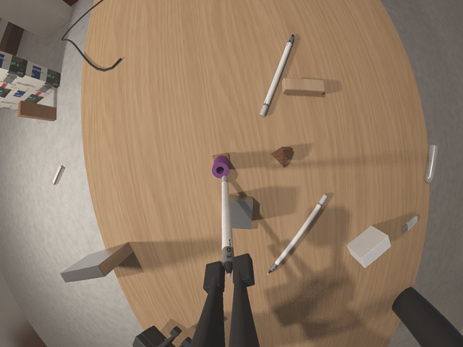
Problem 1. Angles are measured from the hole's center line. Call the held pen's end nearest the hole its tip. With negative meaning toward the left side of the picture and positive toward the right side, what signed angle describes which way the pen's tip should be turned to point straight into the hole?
+2.9°
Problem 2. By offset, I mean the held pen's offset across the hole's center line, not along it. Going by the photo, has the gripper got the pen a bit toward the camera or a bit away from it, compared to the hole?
A bit away from the camera, 8.7 mm.
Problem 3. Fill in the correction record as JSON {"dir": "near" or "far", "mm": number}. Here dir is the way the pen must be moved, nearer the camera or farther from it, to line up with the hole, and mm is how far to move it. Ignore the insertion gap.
{"dir": "near", "mm": 8.7}
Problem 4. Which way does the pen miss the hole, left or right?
right
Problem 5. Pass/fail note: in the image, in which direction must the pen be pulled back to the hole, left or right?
Left
